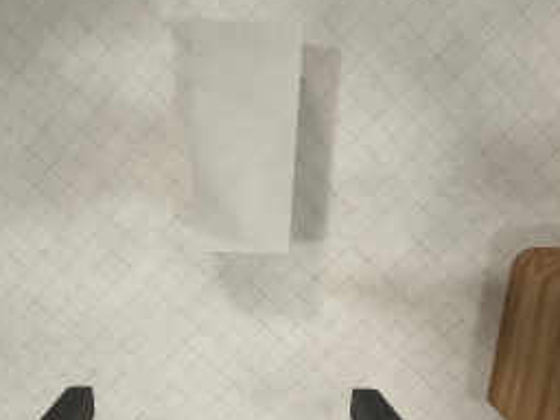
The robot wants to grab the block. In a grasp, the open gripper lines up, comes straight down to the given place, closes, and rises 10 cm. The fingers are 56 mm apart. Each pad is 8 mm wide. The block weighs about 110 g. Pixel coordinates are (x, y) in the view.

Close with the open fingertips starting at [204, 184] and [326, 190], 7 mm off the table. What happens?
A finger hits the block on the way in.
